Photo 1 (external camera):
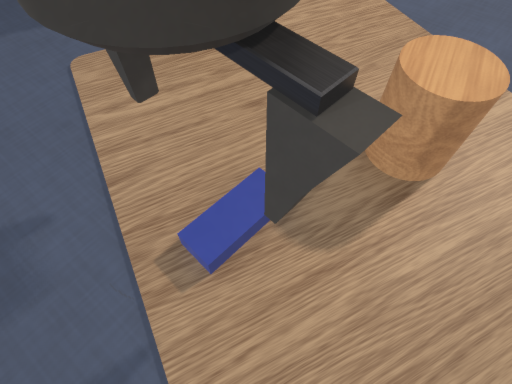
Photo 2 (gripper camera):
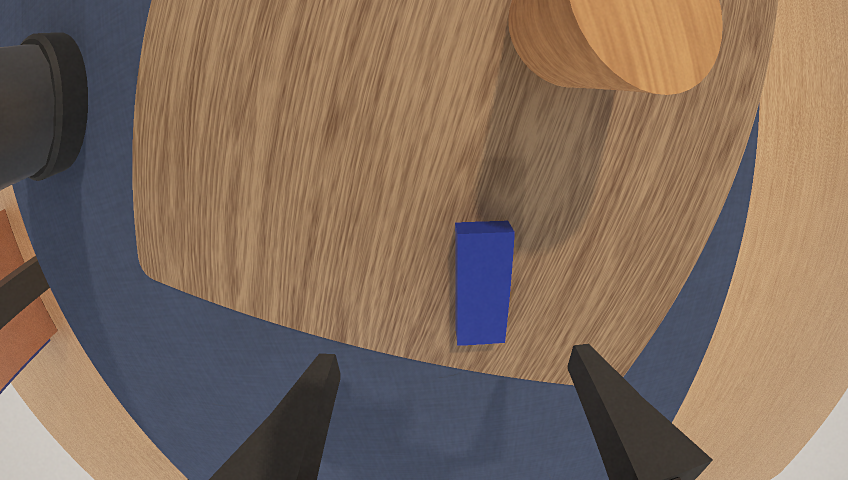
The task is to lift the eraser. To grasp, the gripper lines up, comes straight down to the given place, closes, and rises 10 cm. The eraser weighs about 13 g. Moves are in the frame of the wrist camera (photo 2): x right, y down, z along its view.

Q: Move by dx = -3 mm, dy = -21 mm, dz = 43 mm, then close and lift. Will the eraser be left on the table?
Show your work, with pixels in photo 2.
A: Open fingertips: [352, 288] and [530, 283]
Their height above the table: 5 mm
Way in: clear.
The fingers overlap it by 8 mm from their tips.
Width at the pads: 22 mm
Once gripped, the pads press on it head-on.
Weight: about 13 g
Center of mass: [482, 286], 0 mm horizontally from the middle of where it's gripped
The pads can hold that.
Answer: No
